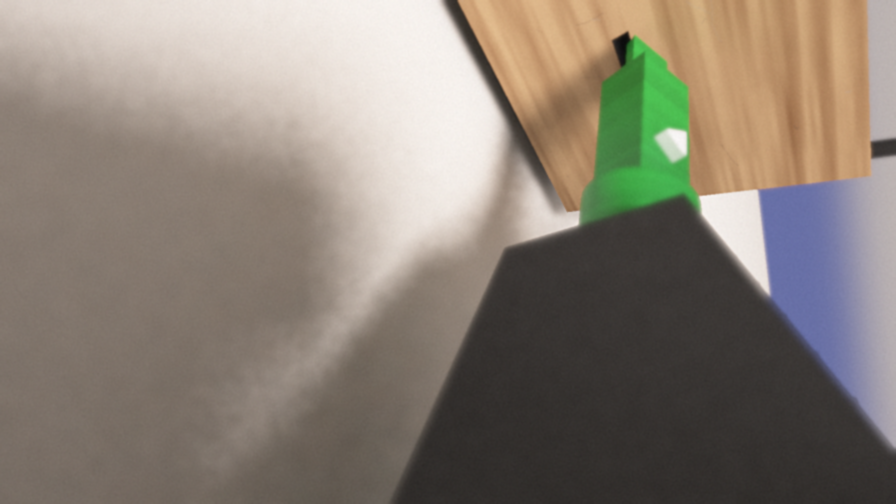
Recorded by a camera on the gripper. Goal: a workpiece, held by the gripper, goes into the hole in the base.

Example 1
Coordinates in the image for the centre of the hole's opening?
(626, 54)

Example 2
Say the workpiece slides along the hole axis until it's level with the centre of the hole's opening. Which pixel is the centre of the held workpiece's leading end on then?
(646, 42)

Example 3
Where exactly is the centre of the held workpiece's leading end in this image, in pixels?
(646, 51)

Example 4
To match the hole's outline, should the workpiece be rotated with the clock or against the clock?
with

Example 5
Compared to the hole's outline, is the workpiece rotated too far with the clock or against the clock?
against

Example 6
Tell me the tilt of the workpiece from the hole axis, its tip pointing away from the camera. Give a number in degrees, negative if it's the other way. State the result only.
-1

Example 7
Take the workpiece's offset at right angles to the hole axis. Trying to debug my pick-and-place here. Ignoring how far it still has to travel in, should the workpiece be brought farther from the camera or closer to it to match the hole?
Farther

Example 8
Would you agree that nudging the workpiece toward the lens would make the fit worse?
Yes

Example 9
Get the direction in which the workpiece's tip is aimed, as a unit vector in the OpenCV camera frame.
[0.18, -0.82, 0.54]

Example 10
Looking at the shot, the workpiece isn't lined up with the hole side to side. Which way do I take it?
Left

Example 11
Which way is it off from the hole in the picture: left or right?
Right
